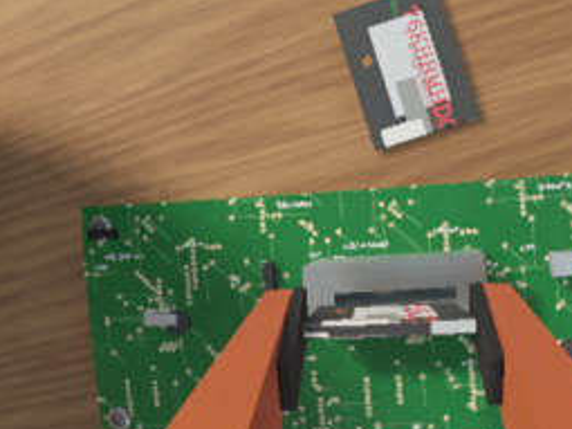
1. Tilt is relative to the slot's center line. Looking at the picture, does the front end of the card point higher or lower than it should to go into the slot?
lower

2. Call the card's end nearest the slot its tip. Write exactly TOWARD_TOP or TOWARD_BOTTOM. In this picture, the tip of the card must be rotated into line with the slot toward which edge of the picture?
TOWARD_TOP

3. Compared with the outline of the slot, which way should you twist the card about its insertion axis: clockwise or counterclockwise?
Twist it counterclockwise.

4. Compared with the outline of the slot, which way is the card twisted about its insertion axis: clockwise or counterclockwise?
It's twisted clockwise.

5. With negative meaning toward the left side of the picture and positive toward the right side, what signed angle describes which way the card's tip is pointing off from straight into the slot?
-7°

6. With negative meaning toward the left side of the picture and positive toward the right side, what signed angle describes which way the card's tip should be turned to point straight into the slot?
+7°
